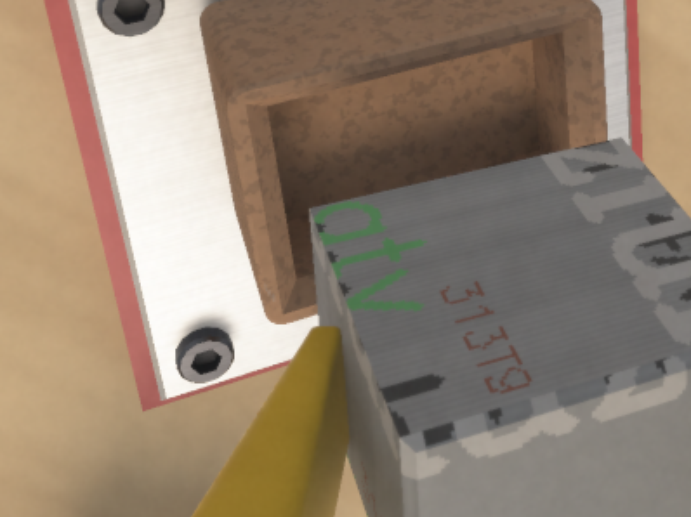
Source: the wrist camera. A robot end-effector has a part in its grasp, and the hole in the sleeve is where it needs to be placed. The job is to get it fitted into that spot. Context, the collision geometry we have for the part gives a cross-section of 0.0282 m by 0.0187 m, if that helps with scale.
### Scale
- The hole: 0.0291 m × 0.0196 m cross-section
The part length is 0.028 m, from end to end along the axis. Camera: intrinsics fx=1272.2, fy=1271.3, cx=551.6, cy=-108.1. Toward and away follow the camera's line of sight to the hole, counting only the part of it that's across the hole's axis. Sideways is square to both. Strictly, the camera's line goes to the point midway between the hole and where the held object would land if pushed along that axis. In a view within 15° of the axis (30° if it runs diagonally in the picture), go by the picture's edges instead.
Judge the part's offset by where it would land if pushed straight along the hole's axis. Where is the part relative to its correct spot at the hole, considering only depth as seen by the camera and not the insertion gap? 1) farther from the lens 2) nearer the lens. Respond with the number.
1

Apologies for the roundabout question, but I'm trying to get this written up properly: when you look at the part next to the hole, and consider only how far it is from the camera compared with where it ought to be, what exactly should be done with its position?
Move it closer to the camera

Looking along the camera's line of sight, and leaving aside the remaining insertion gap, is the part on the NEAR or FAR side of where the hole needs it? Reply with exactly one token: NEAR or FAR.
FAR

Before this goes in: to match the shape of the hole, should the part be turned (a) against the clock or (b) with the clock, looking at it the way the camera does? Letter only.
a

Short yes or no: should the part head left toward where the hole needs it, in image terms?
No

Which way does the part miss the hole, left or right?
left
